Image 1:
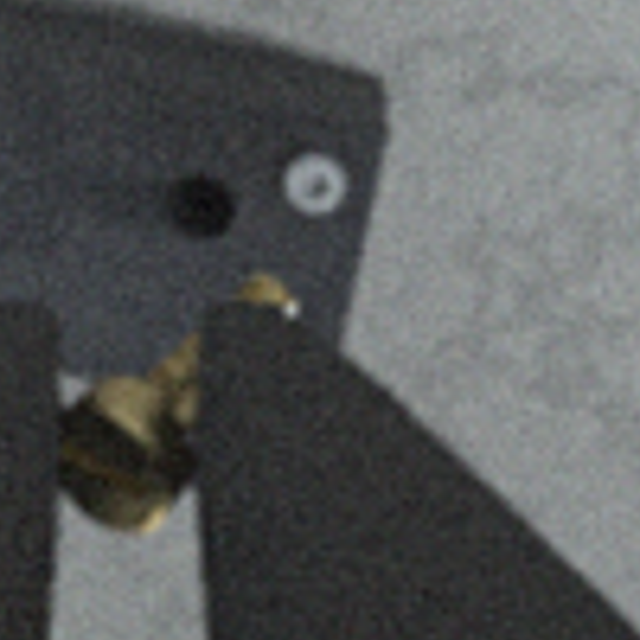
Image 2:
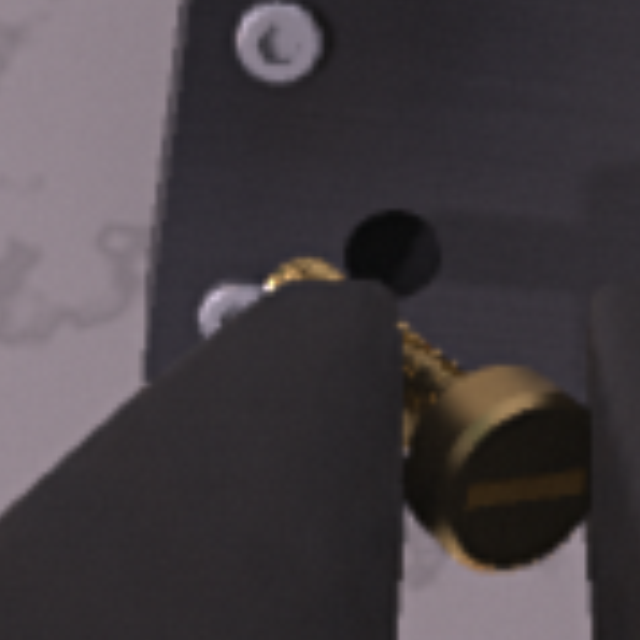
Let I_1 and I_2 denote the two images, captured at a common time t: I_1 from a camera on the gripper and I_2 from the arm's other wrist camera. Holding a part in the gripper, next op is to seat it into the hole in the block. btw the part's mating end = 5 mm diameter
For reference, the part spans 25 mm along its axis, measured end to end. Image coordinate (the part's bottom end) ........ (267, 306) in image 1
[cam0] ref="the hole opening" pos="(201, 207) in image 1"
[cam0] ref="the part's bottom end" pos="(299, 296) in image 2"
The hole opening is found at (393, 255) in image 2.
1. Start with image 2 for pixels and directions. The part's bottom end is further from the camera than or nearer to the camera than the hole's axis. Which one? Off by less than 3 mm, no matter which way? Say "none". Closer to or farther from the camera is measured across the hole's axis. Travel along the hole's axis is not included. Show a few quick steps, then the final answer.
Image 2: tip at (299, 296), hole at (393, 255)
Image 1: tip at (267, 306), hole at (201, 207)
Let g be the gap along the axis, d the offset away from image 2's camera, and s the offset to the right in image 2
s ≈ -6.0 mm
In image 2 it looks 1.1 mm out along the axis: 0.43 g + 0.9 d + 0.05 s = 1.1
In image 1 it looks 6.2 mm out along the axis: 0.4 g - 0.86 d + 0.31 s = 6.2
Solving: g = 11.6 mm, d = -4.0 mm
So: Nearer
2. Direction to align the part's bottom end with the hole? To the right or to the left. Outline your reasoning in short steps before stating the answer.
Tip at (299, 296), hole at (393, 255)
Gap along the axis ≈ 11.5 mm
Pushed straight in, it lands at (289, 217)
Its miss has a component of 95.0 px to the left
Scale that way ≈ 15.88 px/mm
Offset = 95.0 / 15.88 = 6.0 mm
So: Right
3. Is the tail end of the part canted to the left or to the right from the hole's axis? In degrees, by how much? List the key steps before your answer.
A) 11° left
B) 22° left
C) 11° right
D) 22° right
Tip at (299, 296)
20 mm back along its center line: (471, 441)
If it were straight, that would be at (323, 475)
The difference has a component of 152.6 px to the right
At about 20.5 px/mm, that's 152.6 / 20.5 = 7.4 mm
Its tail end leans asin(7.4 / 20) = 22° that way, so its tip points to the left
So: D
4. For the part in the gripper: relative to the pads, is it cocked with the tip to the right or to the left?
Left
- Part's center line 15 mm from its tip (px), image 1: (179, 395)
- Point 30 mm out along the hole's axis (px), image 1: (159, 384)
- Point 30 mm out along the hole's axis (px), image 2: (452, 503)
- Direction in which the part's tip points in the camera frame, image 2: [-0.50, -0.31, 0.81]
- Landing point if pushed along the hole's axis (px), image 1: (273, 244)
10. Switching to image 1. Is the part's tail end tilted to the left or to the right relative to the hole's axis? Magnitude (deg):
21° left
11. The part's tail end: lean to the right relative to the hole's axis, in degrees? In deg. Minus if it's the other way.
-21
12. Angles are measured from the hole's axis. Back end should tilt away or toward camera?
toward
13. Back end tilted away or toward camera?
away
